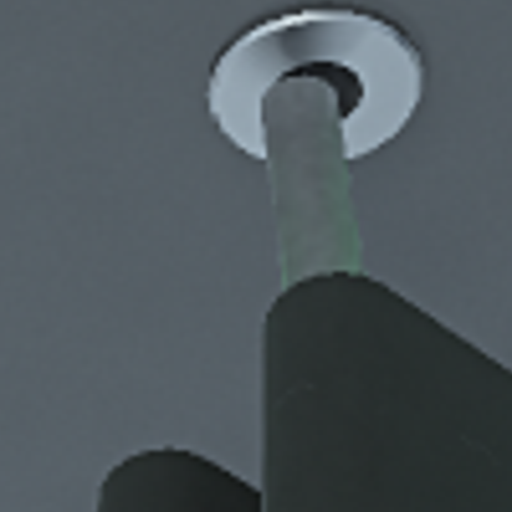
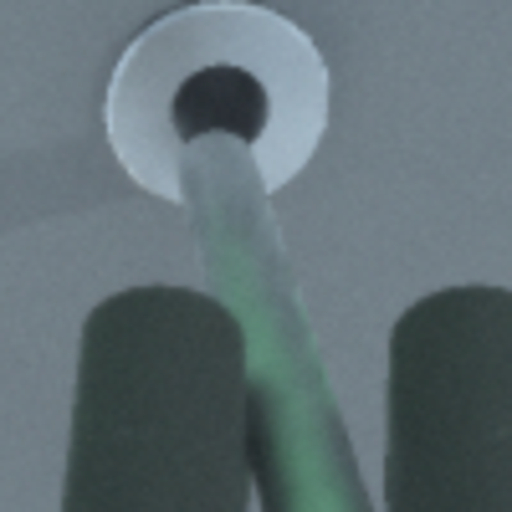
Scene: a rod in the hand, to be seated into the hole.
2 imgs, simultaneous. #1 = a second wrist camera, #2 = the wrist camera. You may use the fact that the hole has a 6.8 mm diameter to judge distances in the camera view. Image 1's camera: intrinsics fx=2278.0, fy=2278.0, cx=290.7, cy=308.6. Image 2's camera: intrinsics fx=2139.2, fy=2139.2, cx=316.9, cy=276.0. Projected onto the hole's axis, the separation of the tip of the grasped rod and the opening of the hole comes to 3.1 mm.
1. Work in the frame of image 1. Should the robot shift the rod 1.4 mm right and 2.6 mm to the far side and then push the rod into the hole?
Yes. It's already straight, so go ahead.
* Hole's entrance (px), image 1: (316, 95)
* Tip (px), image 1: (298, 103)
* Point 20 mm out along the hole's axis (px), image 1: (348, 309)
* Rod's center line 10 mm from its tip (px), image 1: (314, 209)
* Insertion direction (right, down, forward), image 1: [-0.10, -0.77, 0.63]
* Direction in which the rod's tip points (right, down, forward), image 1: [-0.10, -0.77, 0.63]
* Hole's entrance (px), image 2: (220, 110)
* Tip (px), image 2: (215, 168)
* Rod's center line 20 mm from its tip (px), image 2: (257, 310)
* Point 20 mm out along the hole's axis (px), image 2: (262, 244)
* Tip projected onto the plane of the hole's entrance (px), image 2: (210, 149)
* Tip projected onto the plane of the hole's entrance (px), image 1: (294, 72)
